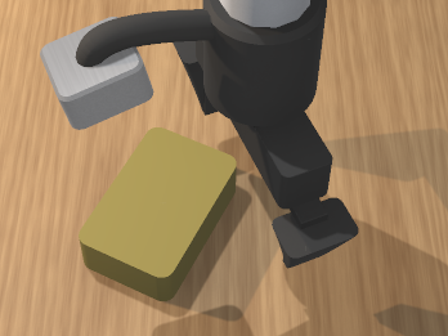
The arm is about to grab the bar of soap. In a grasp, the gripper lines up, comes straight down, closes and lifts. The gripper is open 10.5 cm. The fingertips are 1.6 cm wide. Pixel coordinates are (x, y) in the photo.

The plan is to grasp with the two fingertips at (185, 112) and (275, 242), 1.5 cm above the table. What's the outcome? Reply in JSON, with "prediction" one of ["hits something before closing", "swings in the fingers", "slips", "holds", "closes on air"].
{"prediction": "slips"}
